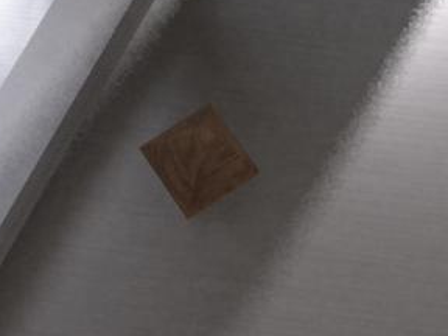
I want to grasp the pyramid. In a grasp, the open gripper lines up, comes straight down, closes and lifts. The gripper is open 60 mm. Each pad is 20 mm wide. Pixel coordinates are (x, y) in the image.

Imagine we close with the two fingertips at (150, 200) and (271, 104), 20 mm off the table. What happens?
It's held firmly, and lifts cleanly.
